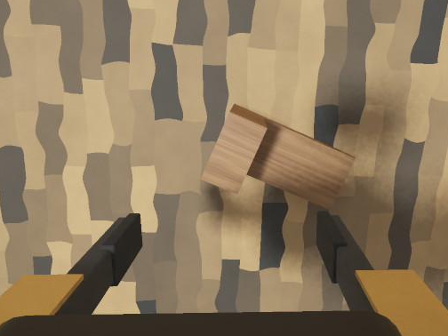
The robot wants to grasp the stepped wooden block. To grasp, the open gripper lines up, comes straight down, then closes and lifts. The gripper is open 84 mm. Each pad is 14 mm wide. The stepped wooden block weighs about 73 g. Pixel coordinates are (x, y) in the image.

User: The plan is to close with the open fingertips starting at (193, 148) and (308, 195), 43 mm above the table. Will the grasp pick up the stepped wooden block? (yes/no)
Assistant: yes
